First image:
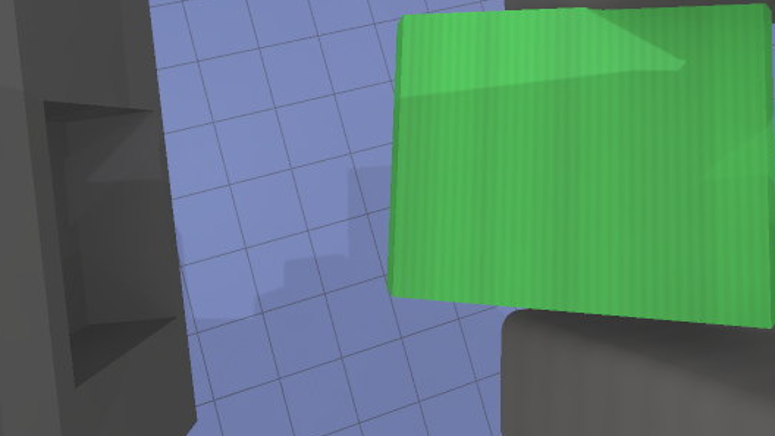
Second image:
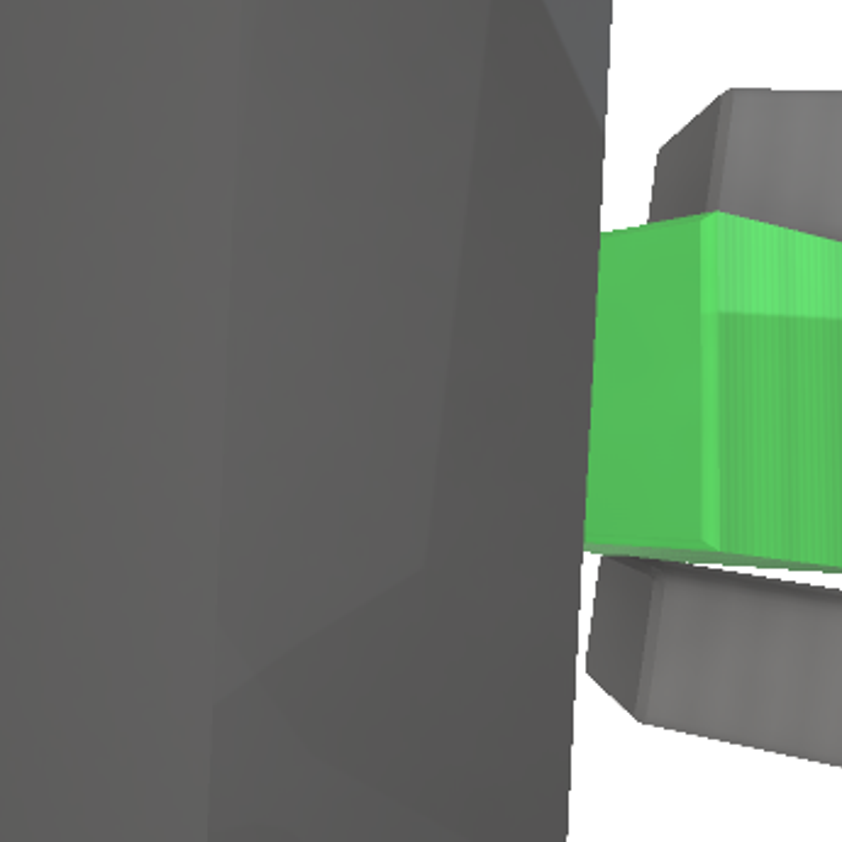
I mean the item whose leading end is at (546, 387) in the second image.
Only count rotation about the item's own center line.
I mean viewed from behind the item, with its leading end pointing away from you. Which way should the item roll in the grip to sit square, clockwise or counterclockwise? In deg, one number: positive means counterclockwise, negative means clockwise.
8
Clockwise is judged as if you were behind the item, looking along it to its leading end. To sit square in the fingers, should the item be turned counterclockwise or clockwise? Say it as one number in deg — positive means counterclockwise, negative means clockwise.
8
